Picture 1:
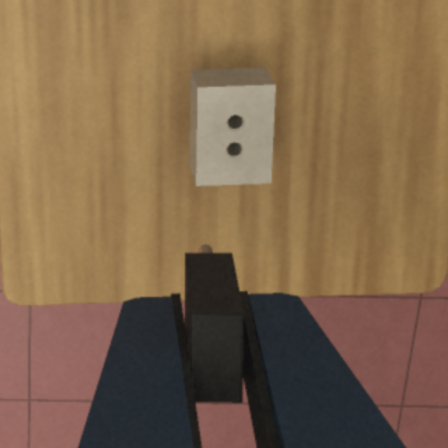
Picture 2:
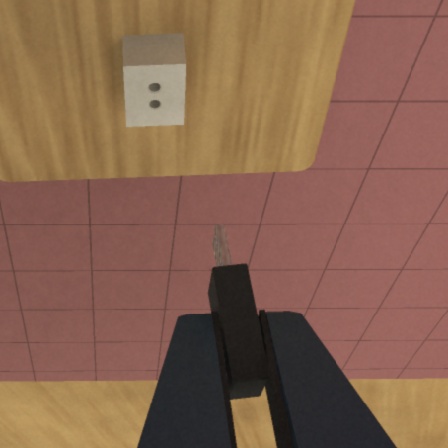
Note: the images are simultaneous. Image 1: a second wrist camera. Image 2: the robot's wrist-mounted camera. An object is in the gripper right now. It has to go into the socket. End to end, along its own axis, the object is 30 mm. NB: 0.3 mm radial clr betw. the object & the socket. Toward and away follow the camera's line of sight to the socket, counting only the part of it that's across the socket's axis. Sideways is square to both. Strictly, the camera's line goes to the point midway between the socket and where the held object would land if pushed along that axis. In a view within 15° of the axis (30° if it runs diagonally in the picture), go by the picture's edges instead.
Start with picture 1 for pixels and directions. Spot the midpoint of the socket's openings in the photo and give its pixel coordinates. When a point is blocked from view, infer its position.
[235, 136]
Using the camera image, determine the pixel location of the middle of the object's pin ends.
[205, 268]
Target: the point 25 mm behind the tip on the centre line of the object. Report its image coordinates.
[214, 342]
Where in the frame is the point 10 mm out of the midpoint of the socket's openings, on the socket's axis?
[244, 158]
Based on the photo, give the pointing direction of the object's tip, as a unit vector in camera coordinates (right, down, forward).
[0.10, -0.27, 0.96]
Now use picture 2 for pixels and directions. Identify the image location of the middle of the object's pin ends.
[218, 233]
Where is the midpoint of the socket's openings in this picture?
[154, 96]
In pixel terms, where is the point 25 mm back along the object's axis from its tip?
[242, 363]
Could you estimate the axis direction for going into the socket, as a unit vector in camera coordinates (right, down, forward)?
[-0.01, -0.81, 0.58]
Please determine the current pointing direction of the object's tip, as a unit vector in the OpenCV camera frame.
[-0.11, -0.88, 0.46]
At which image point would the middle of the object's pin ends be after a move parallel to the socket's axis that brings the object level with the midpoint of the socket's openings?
[201, 81]
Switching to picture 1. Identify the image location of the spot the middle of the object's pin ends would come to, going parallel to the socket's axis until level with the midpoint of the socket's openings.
[175, 159]
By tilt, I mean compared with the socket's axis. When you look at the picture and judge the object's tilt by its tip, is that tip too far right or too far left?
The tip is too far right.
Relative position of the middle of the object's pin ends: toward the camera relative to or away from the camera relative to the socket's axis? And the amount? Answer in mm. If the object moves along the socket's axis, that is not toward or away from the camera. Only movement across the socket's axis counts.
0 mm
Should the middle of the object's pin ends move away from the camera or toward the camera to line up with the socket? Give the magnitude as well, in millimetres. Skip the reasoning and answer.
0 mm
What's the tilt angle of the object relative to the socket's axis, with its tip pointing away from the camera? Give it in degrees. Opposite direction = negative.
9
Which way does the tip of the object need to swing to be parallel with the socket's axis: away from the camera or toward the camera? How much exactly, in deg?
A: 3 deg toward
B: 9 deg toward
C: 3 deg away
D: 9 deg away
B
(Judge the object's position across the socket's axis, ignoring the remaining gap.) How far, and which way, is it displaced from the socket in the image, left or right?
11 mm left
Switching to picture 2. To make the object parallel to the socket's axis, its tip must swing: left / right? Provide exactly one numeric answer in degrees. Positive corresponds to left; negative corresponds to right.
-4
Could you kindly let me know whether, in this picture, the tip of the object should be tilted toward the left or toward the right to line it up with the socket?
The tip should be tilted toward the right.
